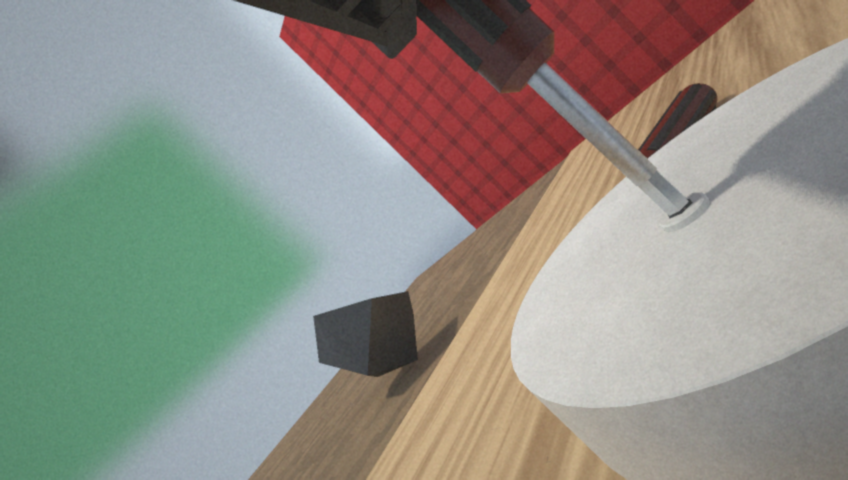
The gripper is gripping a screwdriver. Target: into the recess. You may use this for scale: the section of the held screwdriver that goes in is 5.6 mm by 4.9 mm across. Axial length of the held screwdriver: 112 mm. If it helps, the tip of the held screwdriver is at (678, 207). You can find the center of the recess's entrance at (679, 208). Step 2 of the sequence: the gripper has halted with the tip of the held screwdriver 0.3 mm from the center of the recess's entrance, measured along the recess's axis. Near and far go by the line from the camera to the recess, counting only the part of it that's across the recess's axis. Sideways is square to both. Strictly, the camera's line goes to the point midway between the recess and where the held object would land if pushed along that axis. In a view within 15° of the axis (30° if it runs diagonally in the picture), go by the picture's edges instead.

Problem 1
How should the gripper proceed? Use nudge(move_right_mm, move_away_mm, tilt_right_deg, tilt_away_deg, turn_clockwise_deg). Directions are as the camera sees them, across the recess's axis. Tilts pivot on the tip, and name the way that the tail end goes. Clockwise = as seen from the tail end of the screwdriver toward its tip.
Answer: nudge(0.0, 0.0, 2, -2, 0)
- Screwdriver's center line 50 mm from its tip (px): (516, 54)
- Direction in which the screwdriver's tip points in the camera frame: [0.73, 0.69, 0.00]
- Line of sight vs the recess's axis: 69°
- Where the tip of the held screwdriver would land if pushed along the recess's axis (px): (679, 208)
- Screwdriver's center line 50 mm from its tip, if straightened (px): (520, 47)
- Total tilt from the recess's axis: 3°
